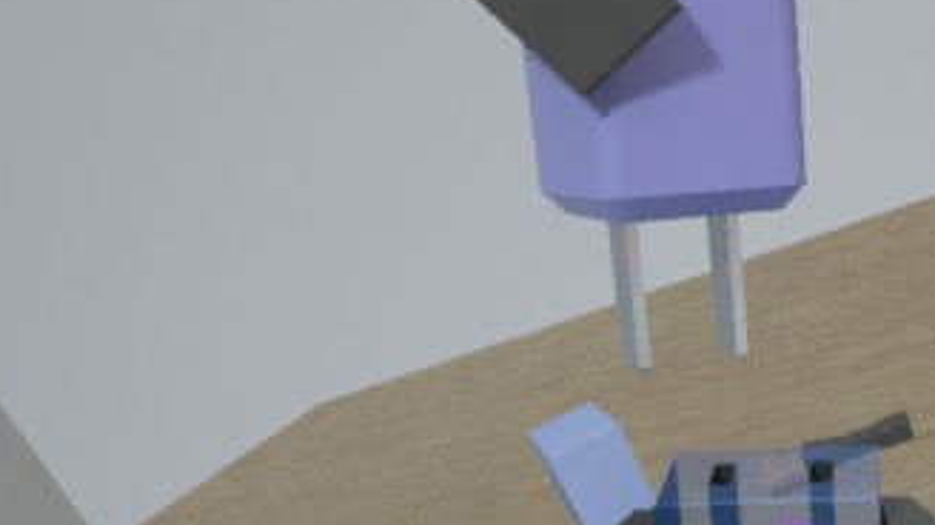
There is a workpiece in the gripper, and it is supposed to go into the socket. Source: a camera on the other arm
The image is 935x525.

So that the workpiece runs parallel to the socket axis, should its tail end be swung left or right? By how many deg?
0 deg
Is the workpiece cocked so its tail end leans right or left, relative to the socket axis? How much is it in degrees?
0 deg
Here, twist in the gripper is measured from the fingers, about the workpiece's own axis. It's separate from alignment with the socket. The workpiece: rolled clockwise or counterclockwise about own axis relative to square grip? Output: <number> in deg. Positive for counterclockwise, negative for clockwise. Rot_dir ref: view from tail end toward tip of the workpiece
+29
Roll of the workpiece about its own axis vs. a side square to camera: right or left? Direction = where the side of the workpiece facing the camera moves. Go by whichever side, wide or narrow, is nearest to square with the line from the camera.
Right
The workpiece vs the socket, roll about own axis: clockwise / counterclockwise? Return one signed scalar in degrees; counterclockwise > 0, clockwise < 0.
+29
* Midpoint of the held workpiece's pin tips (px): (686, 361)
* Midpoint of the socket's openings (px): (771, 472)
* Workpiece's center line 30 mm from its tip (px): (662, 107)
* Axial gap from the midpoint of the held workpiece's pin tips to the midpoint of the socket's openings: 15.0 mm
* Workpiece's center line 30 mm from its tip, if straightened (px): (664, 108)
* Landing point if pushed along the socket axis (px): (695, 473)
